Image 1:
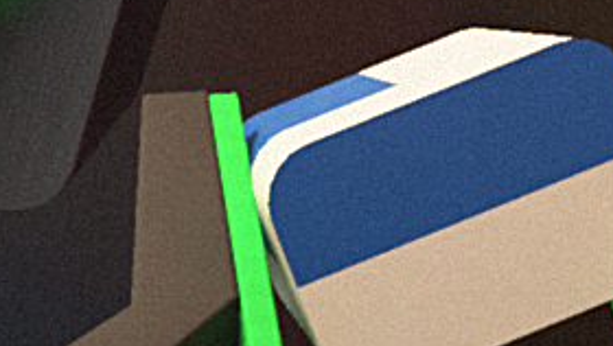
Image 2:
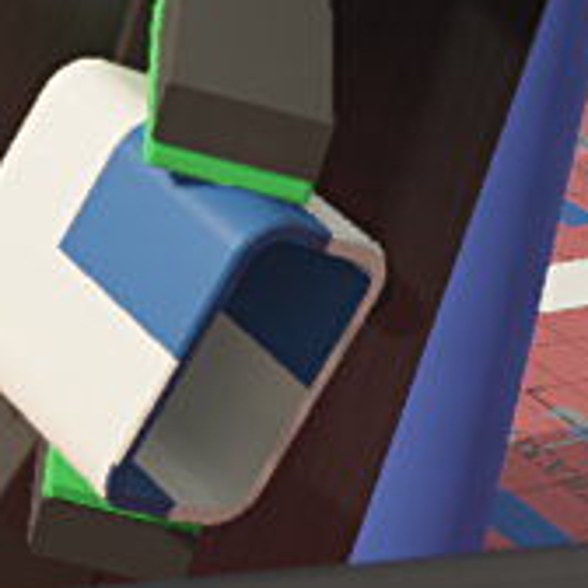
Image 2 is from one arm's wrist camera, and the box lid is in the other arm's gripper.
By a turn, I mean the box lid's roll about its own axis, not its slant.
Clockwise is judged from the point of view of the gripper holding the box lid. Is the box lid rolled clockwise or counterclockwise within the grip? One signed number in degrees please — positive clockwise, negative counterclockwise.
-18.2
